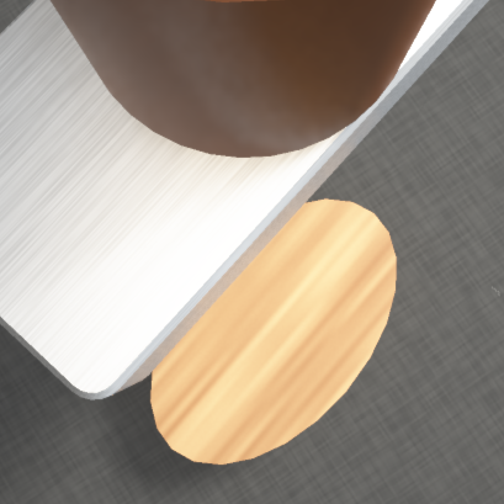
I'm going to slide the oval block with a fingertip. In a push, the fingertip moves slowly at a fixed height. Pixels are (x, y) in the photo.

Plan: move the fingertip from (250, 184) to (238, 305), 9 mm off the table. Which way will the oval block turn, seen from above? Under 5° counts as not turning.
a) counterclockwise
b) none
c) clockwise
a
